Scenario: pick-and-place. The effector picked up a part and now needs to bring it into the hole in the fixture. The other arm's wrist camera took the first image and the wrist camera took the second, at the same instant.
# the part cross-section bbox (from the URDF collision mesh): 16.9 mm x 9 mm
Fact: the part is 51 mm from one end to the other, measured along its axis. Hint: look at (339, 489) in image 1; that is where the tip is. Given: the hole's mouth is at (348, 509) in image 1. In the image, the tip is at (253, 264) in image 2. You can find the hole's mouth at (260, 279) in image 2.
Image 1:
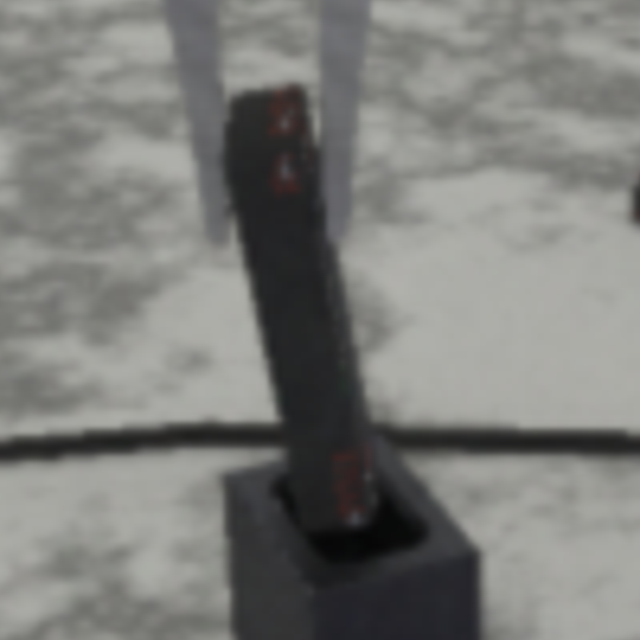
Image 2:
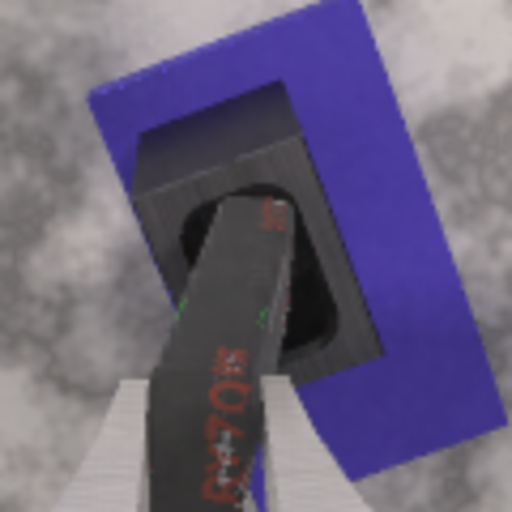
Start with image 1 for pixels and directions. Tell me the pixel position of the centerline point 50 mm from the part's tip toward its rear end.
(265, 129)

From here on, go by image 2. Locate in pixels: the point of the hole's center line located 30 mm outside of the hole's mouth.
(274, 363)

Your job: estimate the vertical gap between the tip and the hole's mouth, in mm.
1.5 mm

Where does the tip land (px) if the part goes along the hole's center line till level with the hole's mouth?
(252, 260)

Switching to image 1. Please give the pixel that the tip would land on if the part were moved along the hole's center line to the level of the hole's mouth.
(340, 499)

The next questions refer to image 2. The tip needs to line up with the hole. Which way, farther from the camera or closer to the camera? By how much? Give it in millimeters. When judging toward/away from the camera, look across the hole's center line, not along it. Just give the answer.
Farther, 2.5 mm

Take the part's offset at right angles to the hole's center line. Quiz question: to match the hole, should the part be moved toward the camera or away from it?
Away from it

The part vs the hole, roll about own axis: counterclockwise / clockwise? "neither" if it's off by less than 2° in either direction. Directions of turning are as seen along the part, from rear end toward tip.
Clockwise

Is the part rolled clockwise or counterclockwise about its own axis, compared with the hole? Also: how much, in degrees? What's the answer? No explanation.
Clockwise, 25°

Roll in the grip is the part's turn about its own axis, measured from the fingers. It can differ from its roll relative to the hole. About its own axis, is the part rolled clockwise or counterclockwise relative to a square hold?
Clockwise

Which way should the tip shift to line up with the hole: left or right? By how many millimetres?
Right, 0.6 mm

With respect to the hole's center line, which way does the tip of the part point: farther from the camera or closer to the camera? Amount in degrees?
Closer, 2°

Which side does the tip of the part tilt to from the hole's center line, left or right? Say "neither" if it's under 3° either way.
Right
